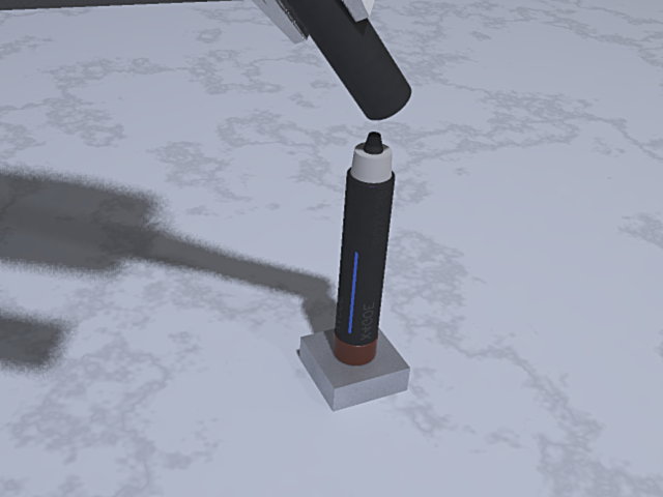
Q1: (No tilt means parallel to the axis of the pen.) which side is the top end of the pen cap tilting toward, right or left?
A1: left
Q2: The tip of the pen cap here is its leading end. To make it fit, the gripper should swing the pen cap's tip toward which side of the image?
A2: Left
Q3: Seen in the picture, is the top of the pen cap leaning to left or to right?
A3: left
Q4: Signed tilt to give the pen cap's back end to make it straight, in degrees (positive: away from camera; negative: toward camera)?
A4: +15.2°
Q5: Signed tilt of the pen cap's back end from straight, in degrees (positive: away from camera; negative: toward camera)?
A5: -15.2°
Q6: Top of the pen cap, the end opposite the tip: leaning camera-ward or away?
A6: Camera-ward
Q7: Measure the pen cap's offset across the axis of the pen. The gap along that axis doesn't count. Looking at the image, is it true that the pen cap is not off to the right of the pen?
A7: No
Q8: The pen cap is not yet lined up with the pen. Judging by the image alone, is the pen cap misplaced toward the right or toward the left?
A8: Toward the right
